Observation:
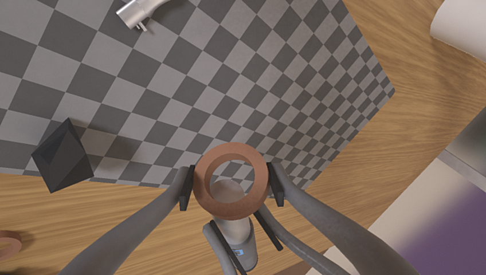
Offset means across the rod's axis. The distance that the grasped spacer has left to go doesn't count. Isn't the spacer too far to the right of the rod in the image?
Yes

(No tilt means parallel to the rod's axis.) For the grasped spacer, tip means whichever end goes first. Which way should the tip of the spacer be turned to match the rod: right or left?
Left

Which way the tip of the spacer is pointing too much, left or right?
It points too much to the right.
